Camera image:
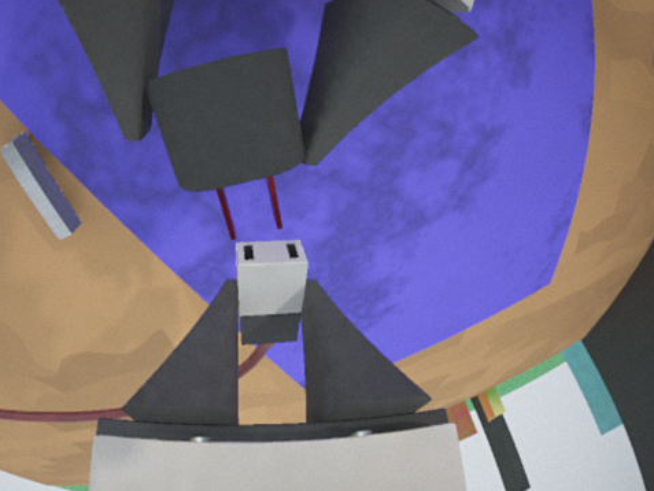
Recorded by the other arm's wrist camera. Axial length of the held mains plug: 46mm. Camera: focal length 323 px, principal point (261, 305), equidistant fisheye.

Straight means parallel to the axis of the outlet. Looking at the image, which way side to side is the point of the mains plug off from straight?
Right
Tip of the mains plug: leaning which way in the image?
Right
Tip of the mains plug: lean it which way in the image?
Left
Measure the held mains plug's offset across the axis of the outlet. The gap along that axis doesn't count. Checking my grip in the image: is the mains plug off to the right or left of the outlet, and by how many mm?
Left, 4.3 mm
